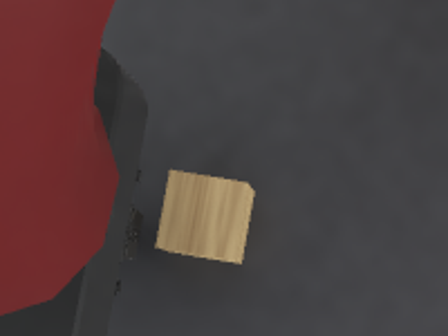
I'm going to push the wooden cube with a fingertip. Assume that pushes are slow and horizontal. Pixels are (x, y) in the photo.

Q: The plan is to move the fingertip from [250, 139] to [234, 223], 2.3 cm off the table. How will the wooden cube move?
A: It slides, and turns clockwise by about 40° (seen from above).

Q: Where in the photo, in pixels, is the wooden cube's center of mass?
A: [206, 218]

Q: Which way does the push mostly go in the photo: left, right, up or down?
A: down
